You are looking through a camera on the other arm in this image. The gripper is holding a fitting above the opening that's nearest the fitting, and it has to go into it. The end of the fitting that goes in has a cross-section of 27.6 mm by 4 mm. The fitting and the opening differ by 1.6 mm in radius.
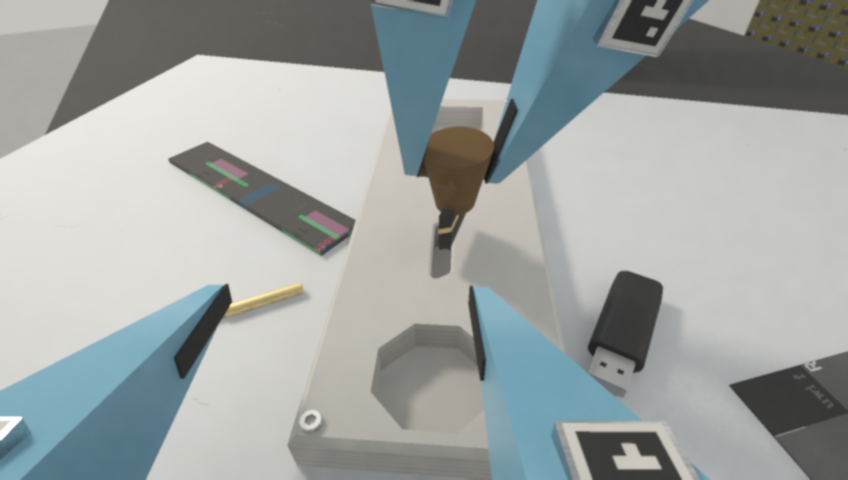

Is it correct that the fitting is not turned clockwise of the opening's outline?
No

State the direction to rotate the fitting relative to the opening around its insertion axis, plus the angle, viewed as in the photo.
counterclockwise, 14.7°

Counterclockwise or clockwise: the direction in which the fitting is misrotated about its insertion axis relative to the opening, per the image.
clockwise

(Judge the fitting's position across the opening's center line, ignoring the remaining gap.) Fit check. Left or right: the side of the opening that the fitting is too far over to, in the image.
Right

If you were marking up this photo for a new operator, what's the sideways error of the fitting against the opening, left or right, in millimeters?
Right, 4 mm

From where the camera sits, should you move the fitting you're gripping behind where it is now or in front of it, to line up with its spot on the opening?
In front

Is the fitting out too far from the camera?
Yes
